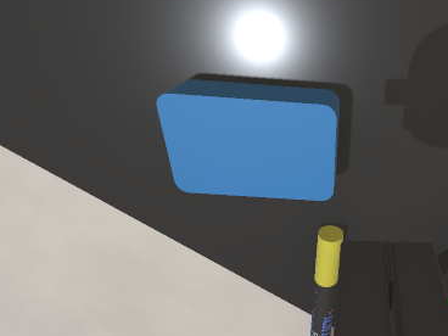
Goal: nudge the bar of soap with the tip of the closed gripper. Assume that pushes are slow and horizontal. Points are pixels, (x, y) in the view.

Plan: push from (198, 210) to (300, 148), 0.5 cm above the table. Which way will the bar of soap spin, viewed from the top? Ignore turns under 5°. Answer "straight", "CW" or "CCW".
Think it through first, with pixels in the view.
In the view, it goes mostly right.
The center of mass is at (257, 141). Projected to the push's height, it's at (261, 135).
The push's line passes below the center of mass.
Pushing right, below the center of mass, turns it counterclockwise.
Answer: CCW
